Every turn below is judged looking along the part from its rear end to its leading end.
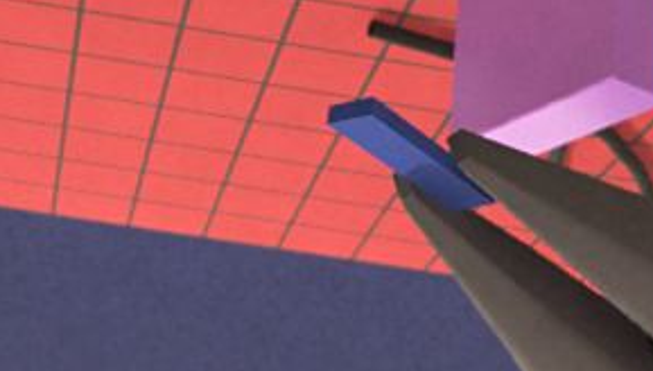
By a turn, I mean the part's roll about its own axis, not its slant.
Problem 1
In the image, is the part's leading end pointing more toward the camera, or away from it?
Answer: Toward

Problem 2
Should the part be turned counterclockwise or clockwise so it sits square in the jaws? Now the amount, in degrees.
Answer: Clockwise, 26 deg
